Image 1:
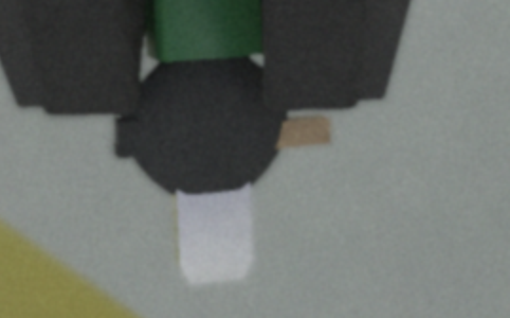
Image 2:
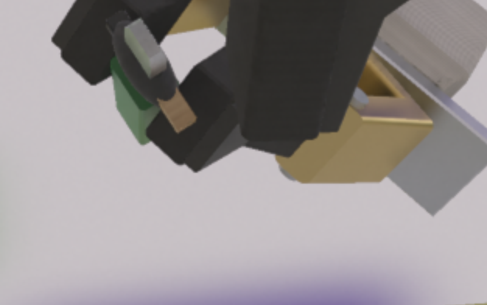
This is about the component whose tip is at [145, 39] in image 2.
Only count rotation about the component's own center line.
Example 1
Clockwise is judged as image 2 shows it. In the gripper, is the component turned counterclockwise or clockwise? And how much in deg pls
Clockwise, 14°
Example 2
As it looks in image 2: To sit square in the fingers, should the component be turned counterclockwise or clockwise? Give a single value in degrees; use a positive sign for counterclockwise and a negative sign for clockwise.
14
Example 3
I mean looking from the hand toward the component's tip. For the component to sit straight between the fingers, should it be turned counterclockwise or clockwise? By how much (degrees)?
Clockwise, 14°
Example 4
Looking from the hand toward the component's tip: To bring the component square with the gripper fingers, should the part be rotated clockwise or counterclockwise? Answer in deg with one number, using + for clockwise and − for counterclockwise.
14
